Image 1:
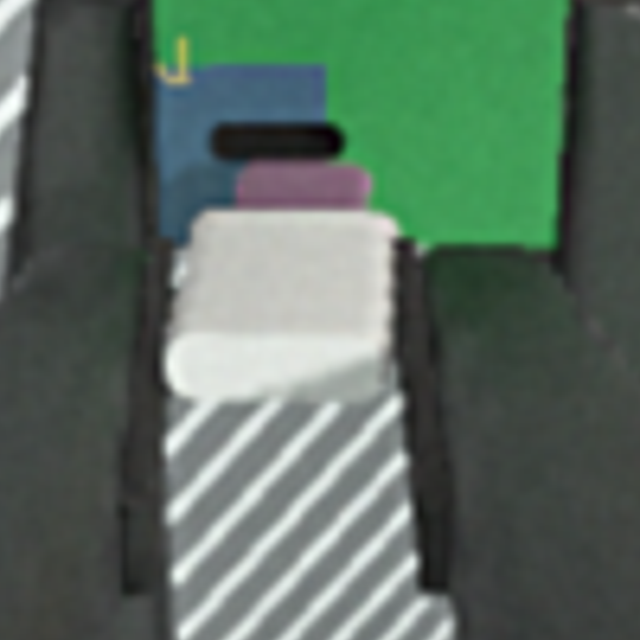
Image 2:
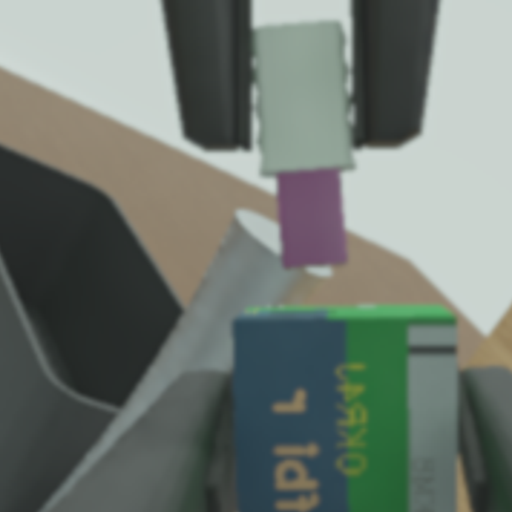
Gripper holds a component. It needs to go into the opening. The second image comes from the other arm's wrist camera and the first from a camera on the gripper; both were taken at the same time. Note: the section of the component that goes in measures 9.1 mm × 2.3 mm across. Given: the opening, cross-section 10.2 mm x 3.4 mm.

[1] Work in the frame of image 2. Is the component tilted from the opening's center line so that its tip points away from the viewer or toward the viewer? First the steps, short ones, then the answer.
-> If it were straight, the component would be seen about 88° from end-on
It's seen about 97° from end-on
Its back end leans 97 - 88 = 9° away from the viewer, so its tip points toward the viewer
Answer: Toward

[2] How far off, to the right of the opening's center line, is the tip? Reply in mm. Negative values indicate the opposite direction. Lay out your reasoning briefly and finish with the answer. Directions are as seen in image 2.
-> Tip at (315, 266), opening at (301, 312)
Gap along the axis ≈ 6.3 mm
Pushed straight in, it lands at (315, 312)
Its miss has a component of 14.8 px to the right
Scale that way ≈ 7.35 px/mm
Offset = 14.8 / 7.35 = 2.0 mm
Answer: 2.0

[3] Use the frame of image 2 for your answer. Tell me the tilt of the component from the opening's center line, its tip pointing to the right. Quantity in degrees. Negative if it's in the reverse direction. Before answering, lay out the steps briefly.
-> Tip at (315, 266)
30 mm back along its center line: (299, 55)
If it were straight, that would be at (311, 47)
The difference has a component of 12.4 px to the left
At about 7.26 px/mm, that's 12.4 / 7.26 = 1.7 mm
Its back end leans asin(1.7 / 30) = 3° that way, so its tip points to the right
Answer: 3

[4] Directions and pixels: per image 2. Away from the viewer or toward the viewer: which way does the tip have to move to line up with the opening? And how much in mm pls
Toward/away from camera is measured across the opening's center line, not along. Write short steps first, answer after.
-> Image 2: tip at (315, 266), opening at (301, 312)
Image 1: tip at (305, 178), opening at (277, 141)
Let g be the gap along the axis, d the offset away from image 2's camera, and s the offset to the right in image 2
s ≈ 2.0 mm
In image 2 it looks 6.3 mm out along the axis: 1.0 g + 0.07 d = 6.3
In image 1 it looks 2.6 mm out along the axis: 0.45 g - 0.89 d - 0.03 s = 2.6
Solving: g = 6.3 mm, d = 0.2 mm
Answer: 0.2 mm toward
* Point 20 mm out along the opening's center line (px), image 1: (277, 279)
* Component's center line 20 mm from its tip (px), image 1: (289, 280)
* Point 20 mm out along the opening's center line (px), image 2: (298, 165)
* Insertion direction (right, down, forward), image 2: [0.01, 0.99, 0.12]
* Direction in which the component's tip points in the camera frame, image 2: [0.08, 1.00, -0.04]
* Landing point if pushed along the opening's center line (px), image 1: (304, 138)
